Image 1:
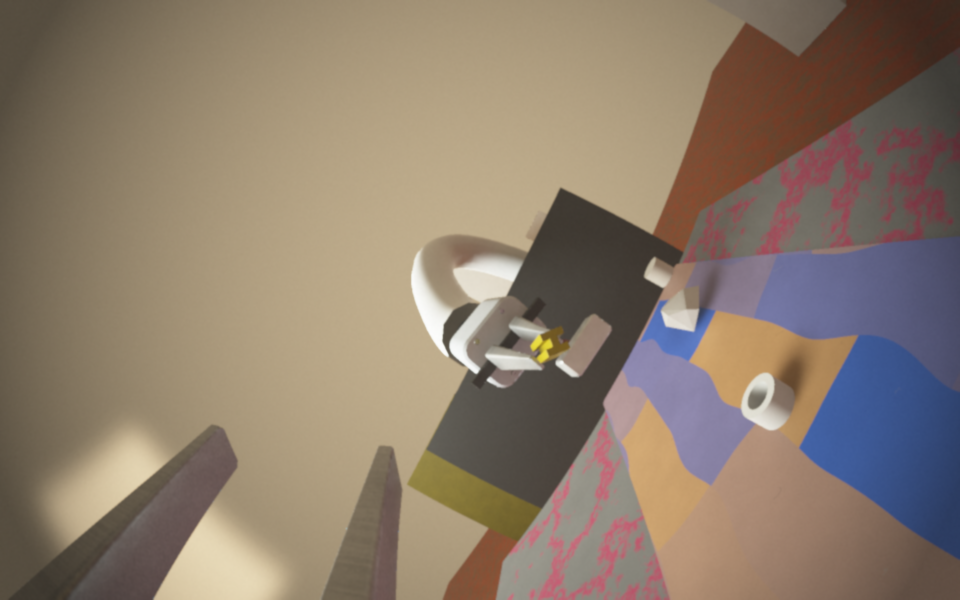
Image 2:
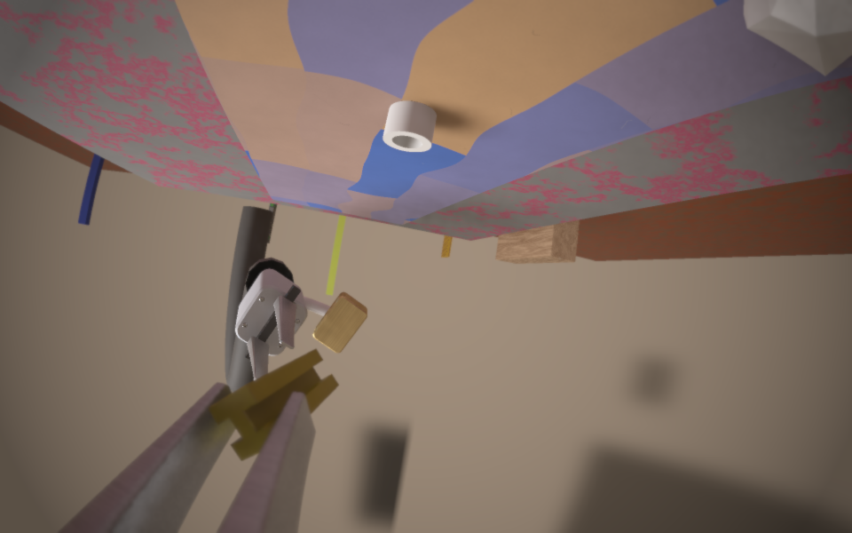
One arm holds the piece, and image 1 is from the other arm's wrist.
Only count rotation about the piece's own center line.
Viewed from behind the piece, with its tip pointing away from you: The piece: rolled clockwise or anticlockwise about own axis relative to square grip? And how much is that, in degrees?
31 degrees anticlockwise

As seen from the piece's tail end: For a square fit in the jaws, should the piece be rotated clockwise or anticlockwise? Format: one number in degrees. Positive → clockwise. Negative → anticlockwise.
31
